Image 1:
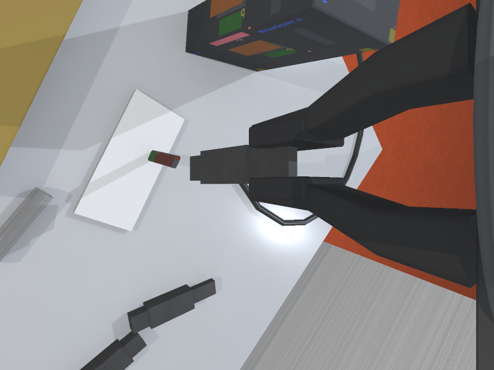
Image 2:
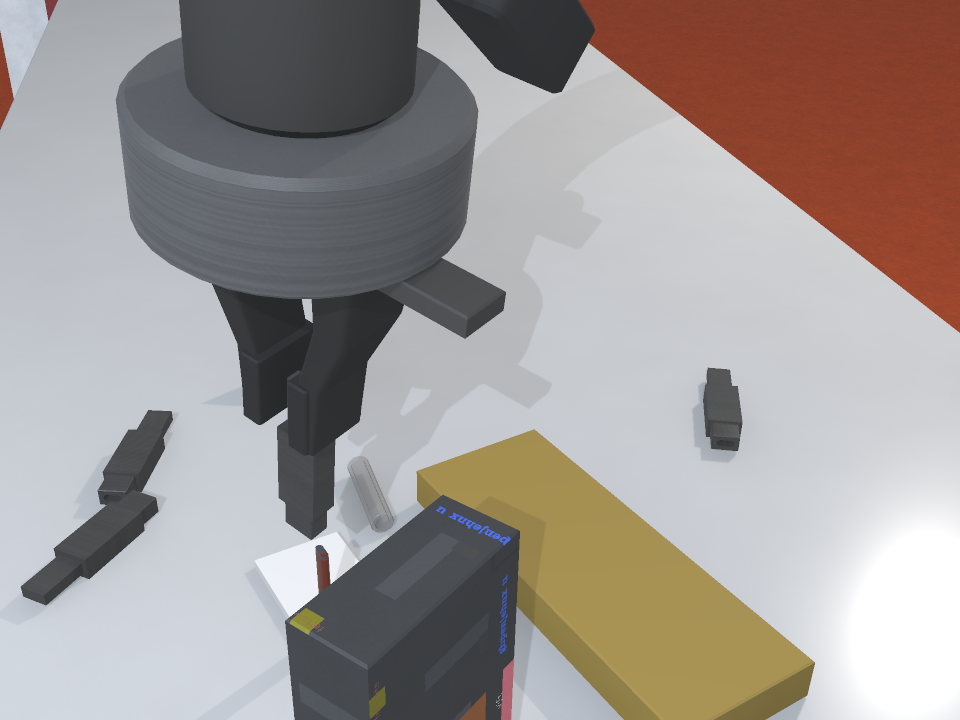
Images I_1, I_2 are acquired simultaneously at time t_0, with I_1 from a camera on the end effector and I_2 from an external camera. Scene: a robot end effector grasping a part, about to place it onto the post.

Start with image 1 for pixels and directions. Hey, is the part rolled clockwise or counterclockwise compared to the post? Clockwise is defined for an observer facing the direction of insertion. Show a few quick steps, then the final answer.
Across its leading end, its midline runs from [195, 156] to [195, 180]
Matched to the post, that would run from [199, 157] to [191, 179]
So it's rolled about 22° counterclockwise
=> counterclockwise
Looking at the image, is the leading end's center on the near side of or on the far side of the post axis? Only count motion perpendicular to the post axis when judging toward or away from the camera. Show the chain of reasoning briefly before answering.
Image 1: leading end at [195, 168], post at [176, 162]
Image 2: leading end at [306, 524], post at [321, 551]
Let g be the gap along the axis, d the offset away from image 1's camera, and s the offset downward in image 1
s ≈ 0.7 mm
In image 1 it looks 9.1 mm out along the axis: 0.43 g + 0.9 d = 9.1
In image 2 it looks 8.1 mm out along the axis: 0.77 g - 0.35 d + 0.54 s = 8.1
Solving: g = 12.0 mm, d = 4.4 mm
=> far side
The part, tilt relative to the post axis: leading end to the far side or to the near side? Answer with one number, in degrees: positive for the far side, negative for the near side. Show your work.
If it were straight, the part would be seen about 29° from end-on
It's seen about 33° from end-on
Its tail end leans 33 - 29 = 4° to the far side, so its leading end points to the near side
=> -4
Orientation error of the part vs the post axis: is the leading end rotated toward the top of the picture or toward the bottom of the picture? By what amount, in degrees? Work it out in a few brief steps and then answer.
Leading end at [195, 168]
50 mm back along its center line: [277, 163]
If it were straight, that would be at [267, 187]
The difference has a component of 26.6 px toward the top of the picture
At about 2.97 px/mm, that's 26.6 / 2.97 = 9.0 mm
Its tail end leans asin(9.0 / 50) = 10° that way, so its leading end points toward the bottom of the picture
=> down, 10°
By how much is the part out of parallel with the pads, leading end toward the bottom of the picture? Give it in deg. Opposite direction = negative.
0
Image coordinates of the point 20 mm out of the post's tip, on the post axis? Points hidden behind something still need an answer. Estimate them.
[196, 167]
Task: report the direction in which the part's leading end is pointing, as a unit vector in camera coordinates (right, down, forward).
[-0.67, 0.00, 0.74]
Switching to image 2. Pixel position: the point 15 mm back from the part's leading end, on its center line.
[306, 490]
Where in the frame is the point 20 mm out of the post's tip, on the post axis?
[318, 499]
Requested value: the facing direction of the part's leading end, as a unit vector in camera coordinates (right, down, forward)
[-0.10, 0.77, 0.64]
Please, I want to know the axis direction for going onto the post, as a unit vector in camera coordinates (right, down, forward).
[-0.02, 0.87, 0.50]
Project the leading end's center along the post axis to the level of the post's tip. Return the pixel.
[308, 556]
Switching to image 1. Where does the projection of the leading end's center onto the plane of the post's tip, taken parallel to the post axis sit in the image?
[184, 165]
